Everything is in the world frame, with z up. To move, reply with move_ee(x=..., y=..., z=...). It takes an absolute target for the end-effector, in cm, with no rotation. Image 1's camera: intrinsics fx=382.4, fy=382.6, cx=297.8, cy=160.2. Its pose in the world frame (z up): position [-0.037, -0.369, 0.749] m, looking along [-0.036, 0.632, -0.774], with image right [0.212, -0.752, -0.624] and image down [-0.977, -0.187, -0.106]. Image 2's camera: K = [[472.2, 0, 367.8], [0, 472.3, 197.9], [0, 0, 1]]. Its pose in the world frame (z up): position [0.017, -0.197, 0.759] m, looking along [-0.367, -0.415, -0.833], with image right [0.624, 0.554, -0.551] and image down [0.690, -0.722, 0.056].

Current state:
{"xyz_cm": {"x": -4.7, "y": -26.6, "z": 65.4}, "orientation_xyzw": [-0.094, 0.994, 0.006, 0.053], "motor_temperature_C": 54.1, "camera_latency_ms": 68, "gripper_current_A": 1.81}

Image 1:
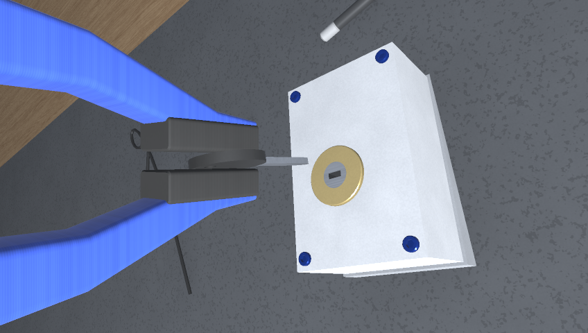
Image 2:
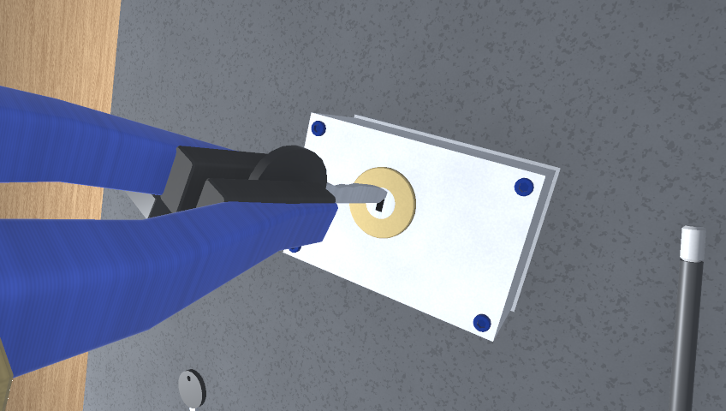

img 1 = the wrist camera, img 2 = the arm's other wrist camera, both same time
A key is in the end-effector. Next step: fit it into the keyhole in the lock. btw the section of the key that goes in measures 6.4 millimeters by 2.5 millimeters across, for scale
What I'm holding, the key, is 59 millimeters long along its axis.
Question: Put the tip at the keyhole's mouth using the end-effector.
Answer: move_ee(x=-5.0, y=-27.5, z=64.3)
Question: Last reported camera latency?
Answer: 68 ms
